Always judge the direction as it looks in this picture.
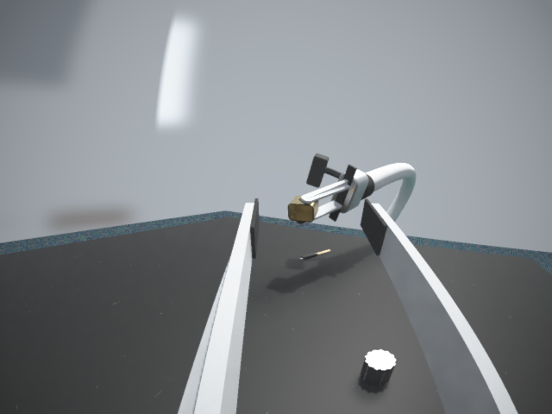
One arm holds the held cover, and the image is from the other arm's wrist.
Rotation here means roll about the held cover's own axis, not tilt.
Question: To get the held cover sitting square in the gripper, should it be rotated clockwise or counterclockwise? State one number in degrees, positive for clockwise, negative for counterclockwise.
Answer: 19
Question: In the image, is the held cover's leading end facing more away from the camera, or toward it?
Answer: Toward
